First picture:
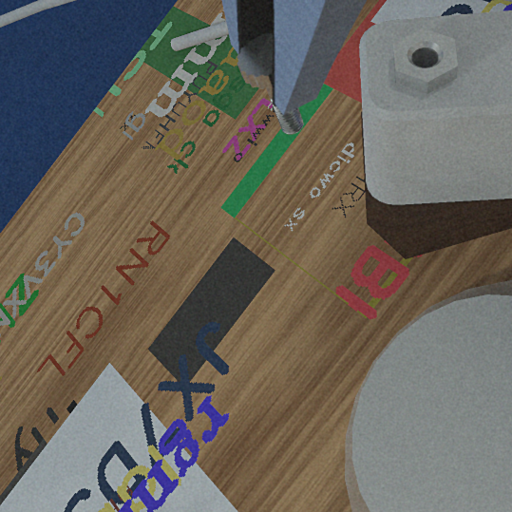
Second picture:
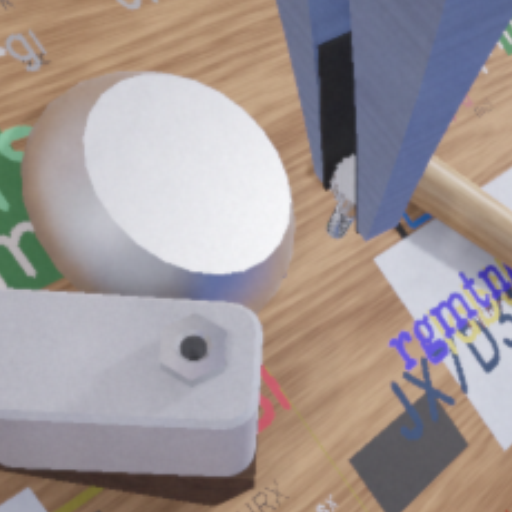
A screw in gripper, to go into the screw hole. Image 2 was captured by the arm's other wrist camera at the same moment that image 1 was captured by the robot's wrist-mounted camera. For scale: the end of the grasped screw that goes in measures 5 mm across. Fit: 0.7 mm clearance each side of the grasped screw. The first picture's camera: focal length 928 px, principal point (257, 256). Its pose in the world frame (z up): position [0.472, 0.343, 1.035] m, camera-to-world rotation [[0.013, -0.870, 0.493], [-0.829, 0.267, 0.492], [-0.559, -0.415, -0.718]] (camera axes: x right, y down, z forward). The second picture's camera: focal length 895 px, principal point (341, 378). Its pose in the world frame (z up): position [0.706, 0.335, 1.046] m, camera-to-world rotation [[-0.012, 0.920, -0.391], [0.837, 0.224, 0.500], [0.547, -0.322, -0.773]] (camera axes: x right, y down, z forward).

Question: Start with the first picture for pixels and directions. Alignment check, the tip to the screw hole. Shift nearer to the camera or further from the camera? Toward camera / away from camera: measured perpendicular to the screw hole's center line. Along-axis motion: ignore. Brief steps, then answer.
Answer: The first picture: tip at (292, 126), screw hole at (425, 54)
The second picture: tip at (336, 229), screw hole at (193, 345)
Let g be the gap along the axis, d the offset away from the first picture's camera, and s the offset to the right in the first picture
s ≈ -30.4 mm
In the first picture it looks -15.3 mm out along the axis: 0.66 g + 0.75 d + 0.08 s = -15.3
In the second picture it looks 23.5 mm out along the axis: 0.42 g - 0.89 d + 0.15 s = 23.5
Solving: g = 10.6 mm, d = -26.5 mm
So: further
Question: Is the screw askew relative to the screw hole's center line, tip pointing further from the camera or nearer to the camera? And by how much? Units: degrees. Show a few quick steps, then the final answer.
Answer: If it were straight, the screw would be seen about 38° from end-on
It's seen about 43° from end-on
Its rear end leans 43 - 38 = 5° further from the camera, so its tip points nearer to the camera
So: 5° nearer
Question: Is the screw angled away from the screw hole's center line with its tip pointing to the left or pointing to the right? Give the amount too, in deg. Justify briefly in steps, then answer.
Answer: Tip at (292, 126)
20 mm back along its center line: (268, 60)
If it were straight, that would be at (283, 64)
The difference has a component of 14.8 px to the left
At about 5.03 px/mm, that's 14.8 / 5.03 = 2.9 mm
Its rear end leans asin(2.9 / 20) = 8° that way, so its tip points to the right
So: 8° right
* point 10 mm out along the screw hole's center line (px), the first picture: (426, 24)
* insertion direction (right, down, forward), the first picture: [0.13, 0.49, 0.86]
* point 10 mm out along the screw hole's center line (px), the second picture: (191, 326)
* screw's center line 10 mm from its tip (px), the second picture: (347, 208)
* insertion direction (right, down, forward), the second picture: [-0.11, 0.39, 0.91]
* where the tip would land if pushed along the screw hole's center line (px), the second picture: (331, 253)
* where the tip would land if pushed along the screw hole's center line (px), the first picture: (296, 153)
